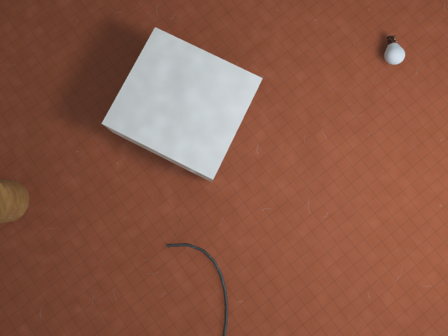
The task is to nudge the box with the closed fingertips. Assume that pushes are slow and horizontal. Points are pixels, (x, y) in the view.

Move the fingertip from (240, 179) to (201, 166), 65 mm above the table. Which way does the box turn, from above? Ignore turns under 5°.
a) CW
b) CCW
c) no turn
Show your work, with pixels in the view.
In the view, it goes mostly left.
The center of mass is at (184, 106). Projected to the push's height, it's at (183, 101).
The push's line passes below the center of mass.
Pushing left, below the center of mass, turns it clockwise.
Answer: a
